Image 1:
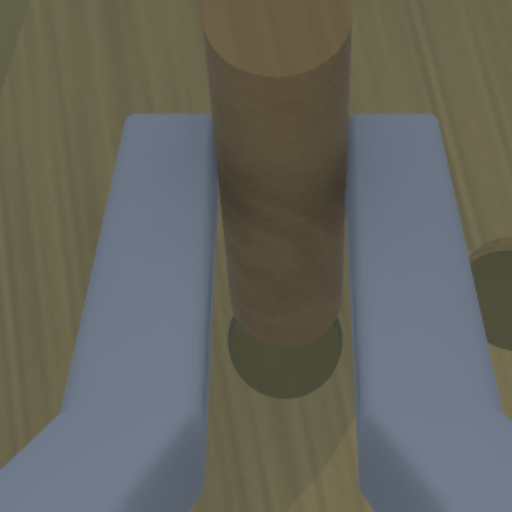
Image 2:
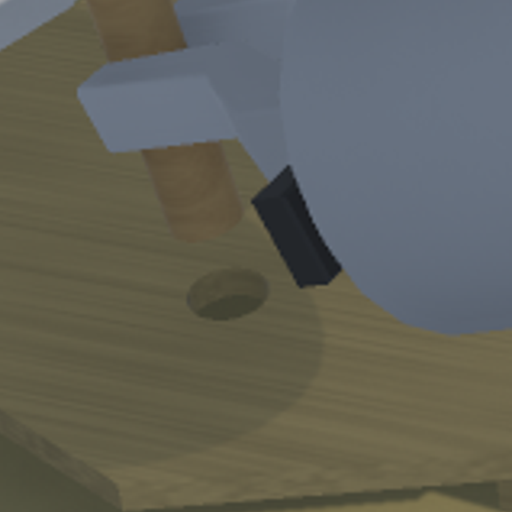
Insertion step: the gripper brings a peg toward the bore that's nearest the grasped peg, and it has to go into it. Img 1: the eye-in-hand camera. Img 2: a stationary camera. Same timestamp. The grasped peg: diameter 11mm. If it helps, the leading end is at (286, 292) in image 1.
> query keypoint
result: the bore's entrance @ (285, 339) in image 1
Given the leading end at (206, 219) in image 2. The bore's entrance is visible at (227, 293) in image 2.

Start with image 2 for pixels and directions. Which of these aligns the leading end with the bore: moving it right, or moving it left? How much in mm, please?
right, 1.0 mm
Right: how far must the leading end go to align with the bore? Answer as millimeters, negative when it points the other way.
1.0
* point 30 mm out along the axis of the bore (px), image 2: (196, 122)
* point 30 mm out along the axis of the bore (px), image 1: (285, 256)
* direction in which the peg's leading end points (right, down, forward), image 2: [0.26, 0.82, 0.51]
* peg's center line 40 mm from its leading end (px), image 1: (278, 65)
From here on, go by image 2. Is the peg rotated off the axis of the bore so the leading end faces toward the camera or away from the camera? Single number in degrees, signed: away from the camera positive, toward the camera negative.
-6
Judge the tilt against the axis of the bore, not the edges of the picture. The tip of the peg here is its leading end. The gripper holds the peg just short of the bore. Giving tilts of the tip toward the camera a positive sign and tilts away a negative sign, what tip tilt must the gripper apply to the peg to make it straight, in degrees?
-6°
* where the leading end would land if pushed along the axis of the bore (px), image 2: (220, 290)
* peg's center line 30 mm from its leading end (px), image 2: (142, 39)
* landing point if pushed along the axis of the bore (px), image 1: (285, 325)
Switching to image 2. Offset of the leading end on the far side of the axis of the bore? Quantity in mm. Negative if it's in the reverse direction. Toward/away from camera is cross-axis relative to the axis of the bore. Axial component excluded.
1.0
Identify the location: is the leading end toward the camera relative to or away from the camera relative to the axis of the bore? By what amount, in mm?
away, 1.0 mm
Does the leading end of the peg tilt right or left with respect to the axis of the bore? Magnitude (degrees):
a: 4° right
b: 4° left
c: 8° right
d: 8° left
c
